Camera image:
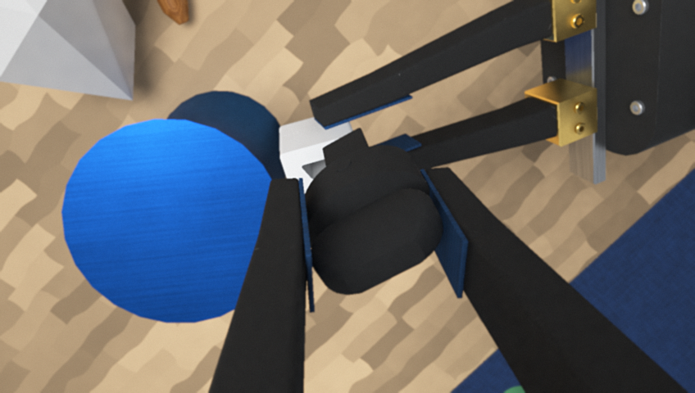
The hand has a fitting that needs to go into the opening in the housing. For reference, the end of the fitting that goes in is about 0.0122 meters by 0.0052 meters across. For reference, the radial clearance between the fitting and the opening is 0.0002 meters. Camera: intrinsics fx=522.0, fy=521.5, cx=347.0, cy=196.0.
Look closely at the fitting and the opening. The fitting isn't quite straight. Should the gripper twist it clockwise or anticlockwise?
clockwise
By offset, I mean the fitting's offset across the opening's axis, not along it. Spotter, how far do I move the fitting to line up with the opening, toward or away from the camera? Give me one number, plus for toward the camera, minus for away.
-9 mm
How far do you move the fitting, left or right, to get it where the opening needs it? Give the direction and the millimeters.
8 mm left
